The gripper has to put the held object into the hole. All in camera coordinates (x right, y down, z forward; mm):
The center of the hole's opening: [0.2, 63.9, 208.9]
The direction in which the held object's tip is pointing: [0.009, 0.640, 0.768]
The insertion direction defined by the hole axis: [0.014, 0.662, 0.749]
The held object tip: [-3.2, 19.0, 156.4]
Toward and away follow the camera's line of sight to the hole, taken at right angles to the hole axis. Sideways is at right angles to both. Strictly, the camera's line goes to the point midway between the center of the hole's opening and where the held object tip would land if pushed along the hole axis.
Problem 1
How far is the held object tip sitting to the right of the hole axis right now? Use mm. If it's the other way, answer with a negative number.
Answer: -2
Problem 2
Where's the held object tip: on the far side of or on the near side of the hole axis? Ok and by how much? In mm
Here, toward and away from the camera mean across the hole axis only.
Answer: 1 mm to the near side
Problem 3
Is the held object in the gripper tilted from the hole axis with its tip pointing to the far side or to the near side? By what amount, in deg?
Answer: 2° to the far side
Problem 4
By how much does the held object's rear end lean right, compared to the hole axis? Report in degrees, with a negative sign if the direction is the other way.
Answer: 0
